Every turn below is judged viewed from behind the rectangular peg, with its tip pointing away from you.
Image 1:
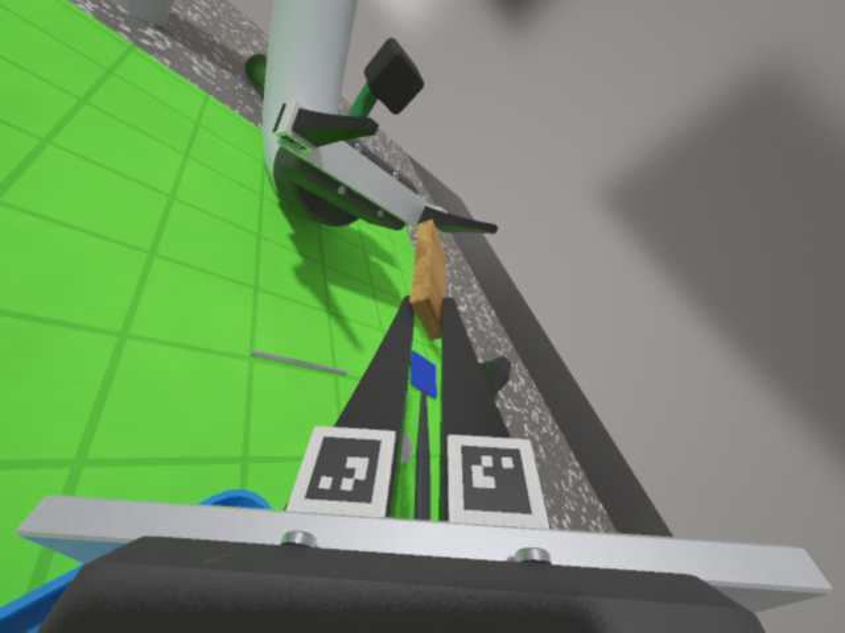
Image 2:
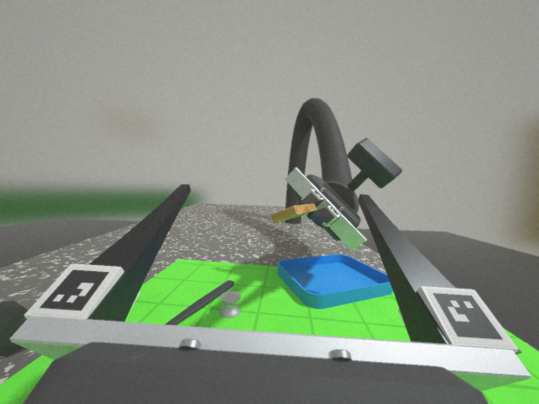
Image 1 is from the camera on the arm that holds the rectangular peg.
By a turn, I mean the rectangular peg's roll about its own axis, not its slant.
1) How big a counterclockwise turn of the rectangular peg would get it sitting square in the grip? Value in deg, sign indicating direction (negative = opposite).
-22

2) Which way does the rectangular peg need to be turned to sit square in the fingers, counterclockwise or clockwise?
Clockwise
